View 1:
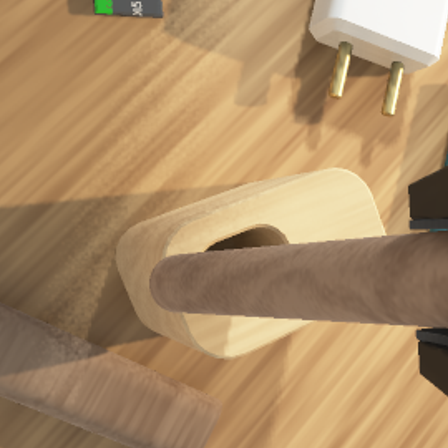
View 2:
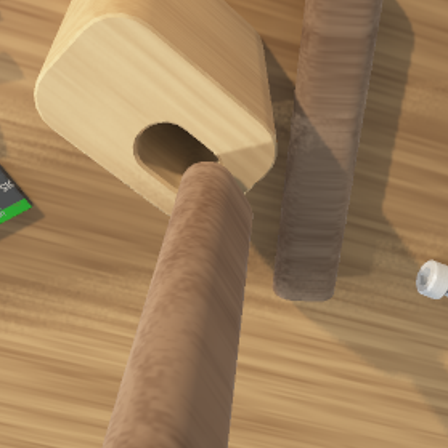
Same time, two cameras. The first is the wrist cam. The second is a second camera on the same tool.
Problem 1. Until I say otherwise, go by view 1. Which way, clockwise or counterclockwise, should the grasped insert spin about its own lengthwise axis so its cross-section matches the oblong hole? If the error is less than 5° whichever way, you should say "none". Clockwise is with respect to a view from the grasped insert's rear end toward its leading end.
Counterclockwise
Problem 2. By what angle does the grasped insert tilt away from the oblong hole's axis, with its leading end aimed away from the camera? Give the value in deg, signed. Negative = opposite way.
-7
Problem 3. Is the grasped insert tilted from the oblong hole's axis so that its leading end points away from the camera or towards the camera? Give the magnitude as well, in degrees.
Towards, 7°
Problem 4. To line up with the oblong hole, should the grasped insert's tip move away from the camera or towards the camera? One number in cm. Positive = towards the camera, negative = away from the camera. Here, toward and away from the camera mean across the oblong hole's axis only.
-1.14
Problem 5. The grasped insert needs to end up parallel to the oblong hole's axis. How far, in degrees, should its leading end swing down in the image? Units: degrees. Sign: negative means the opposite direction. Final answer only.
-4
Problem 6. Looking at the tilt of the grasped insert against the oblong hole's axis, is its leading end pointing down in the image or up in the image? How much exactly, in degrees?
Down, 4°
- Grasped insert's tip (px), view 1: (197, 281)
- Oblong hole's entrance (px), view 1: (245, 262)
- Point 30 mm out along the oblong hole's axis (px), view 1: (289, 265)
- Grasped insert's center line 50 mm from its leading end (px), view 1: (302, 279)
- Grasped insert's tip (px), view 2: (216, 200)
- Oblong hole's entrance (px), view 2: (179, 160)
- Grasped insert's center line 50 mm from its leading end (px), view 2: (191, 326)
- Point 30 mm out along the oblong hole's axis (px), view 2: (174, 234)
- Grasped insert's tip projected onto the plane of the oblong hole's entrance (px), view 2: (216, 192)
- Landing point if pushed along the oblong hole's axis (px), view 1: (193, 280)
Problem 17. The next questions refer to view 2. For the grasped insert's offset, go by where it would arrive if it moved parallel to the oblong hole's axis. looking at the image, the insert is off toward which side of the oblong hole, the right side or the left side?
the right side
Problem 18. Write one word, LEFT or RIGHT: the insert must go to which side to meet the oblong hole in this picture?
LEFT
